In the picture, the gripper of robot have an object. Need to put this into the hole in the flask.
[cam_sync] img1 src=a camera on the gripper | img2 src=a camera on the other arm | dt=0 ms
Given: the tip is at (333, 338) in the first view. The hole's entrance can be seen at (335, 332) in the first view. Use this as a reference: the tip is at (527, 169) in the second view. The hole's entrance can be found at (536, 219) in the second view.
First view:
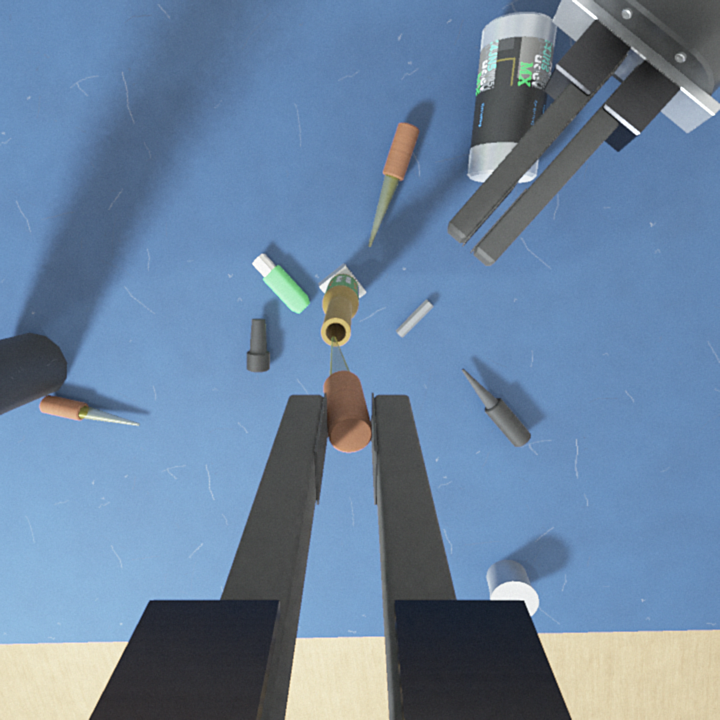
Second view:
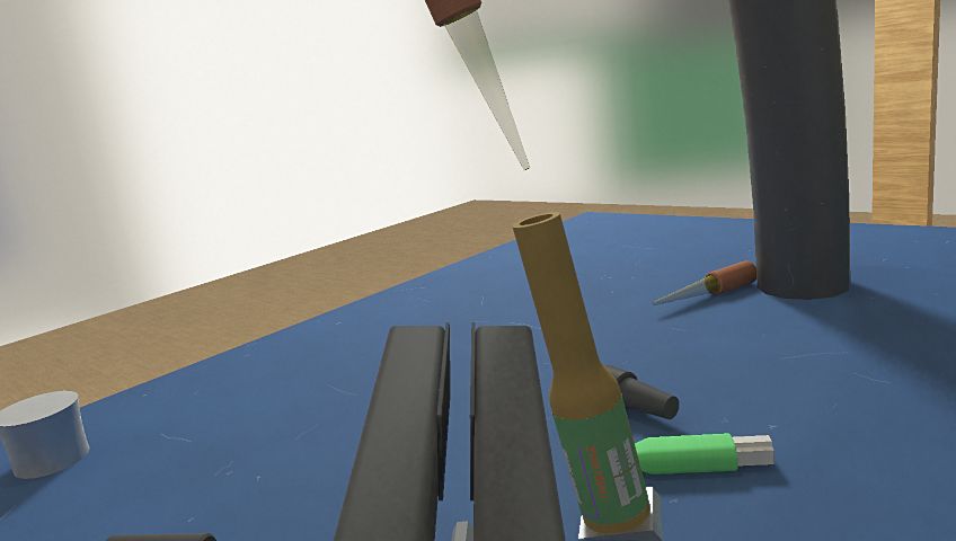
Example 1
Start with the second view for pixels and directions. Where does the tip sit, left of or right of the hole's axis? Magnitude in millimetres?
Right, 1.6 mm

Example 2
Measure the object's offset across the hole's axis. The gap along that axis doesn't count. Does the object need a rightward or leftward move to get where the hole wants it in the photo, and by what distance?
Leftward, 1.6 mm

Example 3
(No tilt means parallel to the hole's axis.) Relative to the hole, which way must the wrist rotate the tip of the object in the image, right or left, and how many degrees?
Left, 8 degrees

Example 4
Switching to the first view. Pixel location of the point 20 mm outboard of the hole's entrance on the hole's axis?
(334, 343)

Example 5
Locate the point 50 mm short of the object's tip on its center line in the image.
(341, 381)

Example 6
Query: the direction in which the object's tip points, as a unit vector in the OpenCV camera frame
[-0.12, -0.43, 0.90]

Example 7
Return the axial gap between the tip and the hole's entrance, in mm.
18.1 mm

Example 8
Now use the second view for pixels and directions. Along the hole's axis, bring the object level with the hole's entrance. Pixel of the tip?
(540, 219)

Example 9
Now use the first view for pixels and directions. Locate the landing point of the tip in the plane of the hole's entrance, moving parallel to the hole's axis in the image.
(335, 328)
